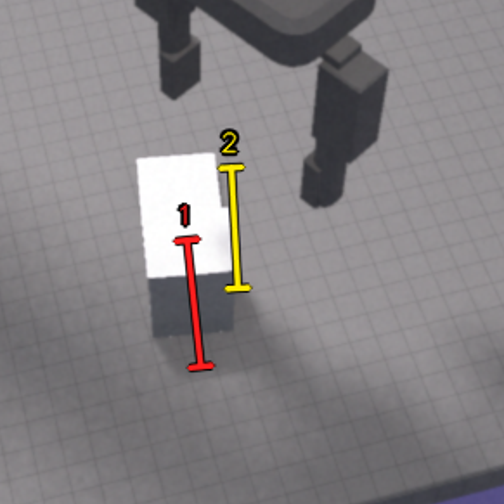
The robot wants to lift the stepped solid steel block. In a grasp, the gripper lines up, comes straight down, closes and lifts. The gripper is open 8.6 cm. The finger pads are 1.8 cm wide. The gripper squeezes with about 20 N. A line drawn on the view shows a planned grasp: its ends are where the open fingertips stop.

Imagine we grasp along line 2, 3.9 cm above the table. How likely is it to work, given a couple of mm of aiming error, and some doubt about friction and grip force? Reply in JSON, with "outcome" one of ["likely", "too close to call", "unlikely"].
{"outcome": "unlikely"}
